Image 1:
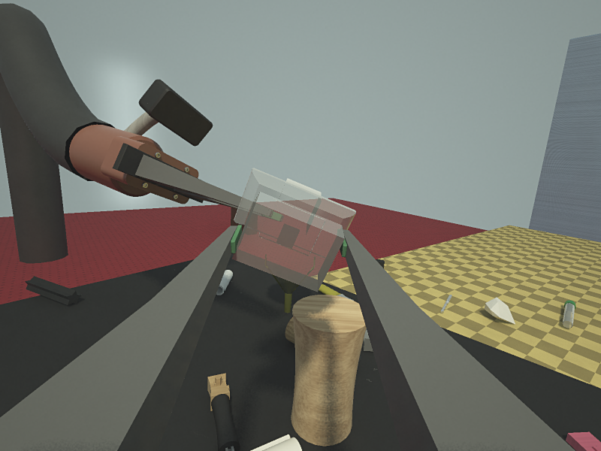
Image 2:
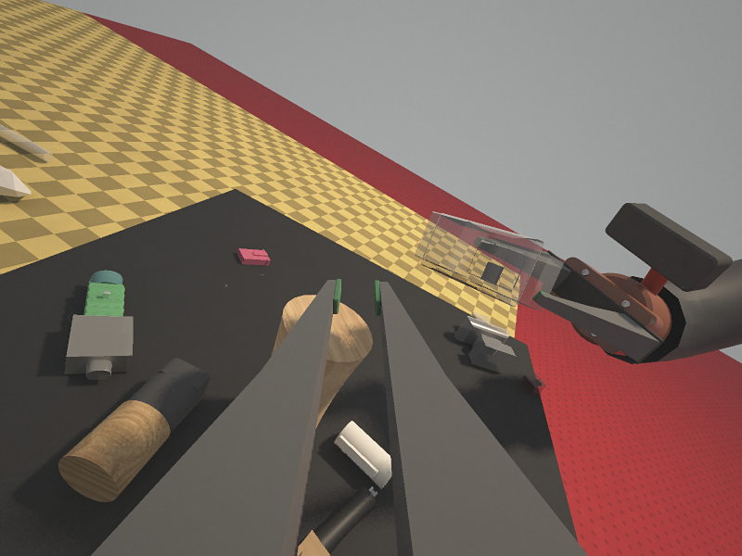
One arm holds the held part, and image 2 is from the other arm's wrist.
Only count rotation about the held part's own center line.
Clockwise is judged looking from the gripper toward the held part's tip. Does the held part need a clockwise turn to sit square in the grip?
No

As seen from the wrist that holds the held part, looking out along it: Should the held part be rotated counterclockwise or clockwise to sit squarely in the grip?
Counterclockwise

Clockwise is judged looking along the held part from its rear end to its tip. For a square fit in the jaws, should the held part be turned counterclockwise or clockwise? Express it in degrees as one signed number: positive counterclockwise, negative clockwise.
20
